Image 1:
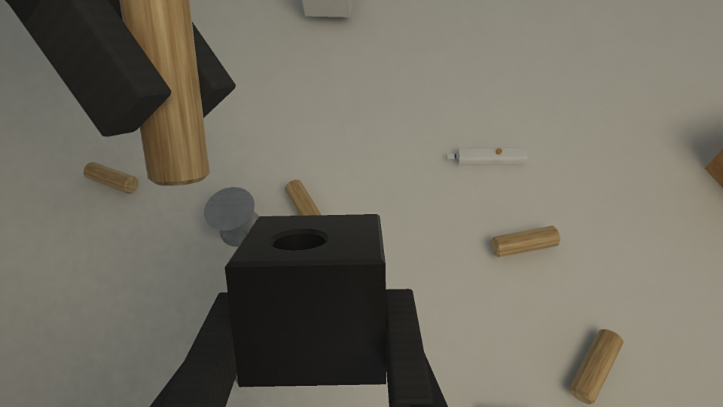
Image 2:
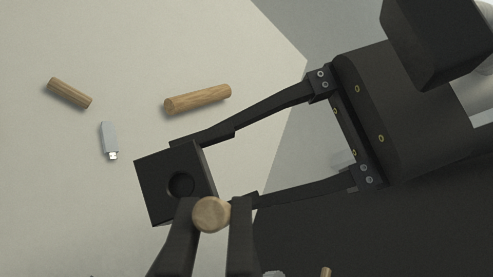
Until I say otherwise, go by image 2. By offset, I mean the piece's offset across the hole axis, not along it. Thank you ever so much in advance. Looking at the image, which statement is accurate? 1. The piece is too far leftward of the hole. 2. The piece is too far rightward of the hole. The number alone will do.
2
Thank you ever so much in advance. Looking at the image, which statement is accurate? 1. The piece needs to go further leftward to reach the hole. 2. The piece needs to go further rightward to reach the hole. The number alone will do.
1
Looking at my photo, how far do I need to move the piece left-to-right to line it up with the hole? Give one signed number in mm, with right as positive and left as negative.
-24.1 mm
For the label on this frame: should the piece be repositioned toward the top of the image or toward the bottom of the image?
Top
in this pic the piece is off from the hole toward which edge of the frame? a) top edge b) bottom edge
b
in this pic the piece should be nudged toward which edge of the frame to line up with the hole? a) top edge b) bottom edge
a
